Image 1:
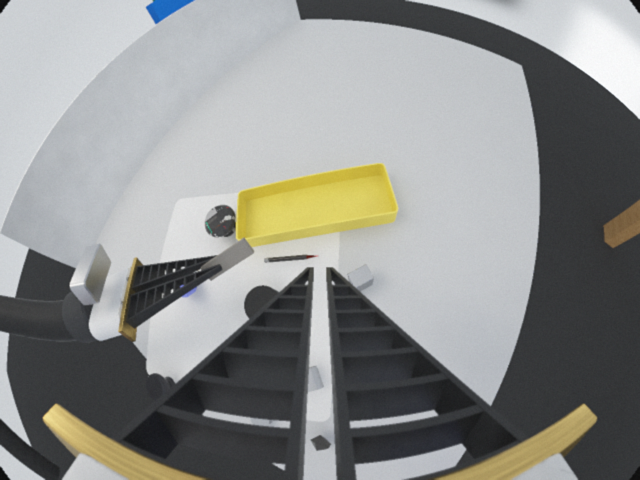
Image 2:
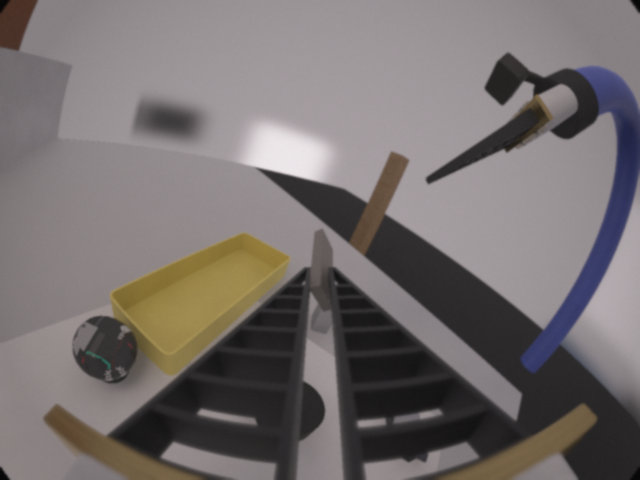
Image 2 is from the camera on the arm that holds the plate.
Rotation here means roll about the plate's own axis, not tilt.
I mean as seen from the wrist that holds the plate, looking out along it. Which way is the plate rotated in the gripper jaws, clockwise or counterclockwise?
counterclockwise

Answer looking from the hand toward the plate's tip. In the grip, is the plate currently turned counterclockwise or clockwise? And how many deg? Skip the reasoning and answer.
counterclockwise, 24°

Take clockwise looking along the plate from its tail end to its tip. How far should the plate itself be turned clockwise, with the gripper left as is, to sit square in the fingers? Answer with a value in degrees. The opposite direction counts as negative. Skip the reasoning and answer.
24
